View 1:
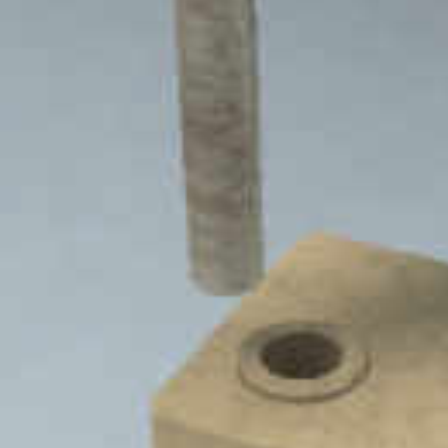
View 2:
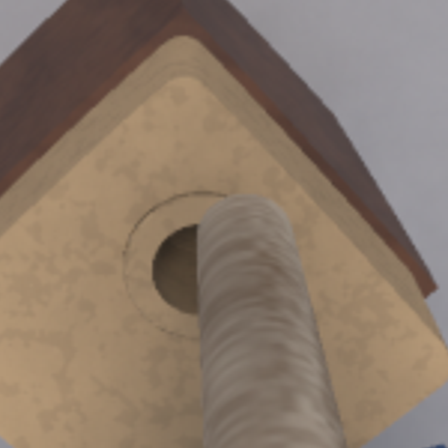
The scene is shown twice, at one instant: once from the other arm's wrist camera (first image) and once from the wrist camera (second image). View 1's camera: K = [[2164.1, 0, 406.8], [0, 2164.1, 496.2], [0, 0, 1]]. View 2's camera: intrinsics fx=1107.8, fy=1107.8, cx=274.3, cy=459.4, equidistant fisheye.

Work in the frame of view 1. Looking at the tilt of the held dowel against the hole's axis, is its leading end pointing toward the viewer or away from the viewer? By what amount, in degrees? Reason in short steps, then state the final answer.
If it were straight, the held dowel would be seen about 57° from end-on
It's seen about 57° from end-on
Its rear end leans 57 - 57 = 0°
Answer: 0°
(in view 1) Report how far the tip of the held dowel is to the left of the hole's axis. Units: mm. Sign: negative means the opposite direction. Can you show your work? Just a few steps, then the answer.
Leading end at (227, 280), hole at (301, 355)
Gap along the axis ≈ 13.4 mm
Pushed straight in, it lands at (230, 354)
Its miss has a component of 70.6 px to the left
Scale that way ≈ 6.47 px/mm
Offset = 70.6 / 6.47 = 10.9 mm
Answer: 10.9
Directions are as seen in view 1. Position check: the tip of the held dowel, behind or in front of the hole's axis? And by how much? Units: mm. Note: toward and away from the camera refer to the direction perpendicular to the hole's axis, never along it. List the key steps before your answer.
View 1: leading end at (227, 280), hole at (301, 355)
View 2: leading end at (244, 235), hole at (201, 270)
Let g be the gap along the axis, d the offset away from view 1's camera, and s the offset to the right in view 1
s ≈ -10.9 mm
In view 1 it looks 11.5 mm out along the axis: 0.82 g + 0.57 d + 0.01 s = 11.5
In view 2 it looks 5.2 mm across the axis (right is positive): 0.92 d - 0.39 s = 5.2
Solving: g = 13.4 mm, d = 1.0 mm
Answer: Behind, 1.0 mm
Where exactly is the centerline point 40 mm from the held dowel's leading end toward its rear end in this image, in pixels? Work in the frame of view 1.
(216, 39)
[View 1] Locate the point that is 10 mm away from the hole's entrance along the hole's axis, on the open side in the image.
(300, 301)
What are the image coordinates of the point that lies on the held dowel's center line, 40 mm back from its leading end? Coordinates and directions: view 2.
(268, 405)
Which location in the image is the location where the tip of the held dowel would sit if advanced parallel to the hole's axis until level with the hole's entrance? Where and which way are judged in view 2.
(238, 198)
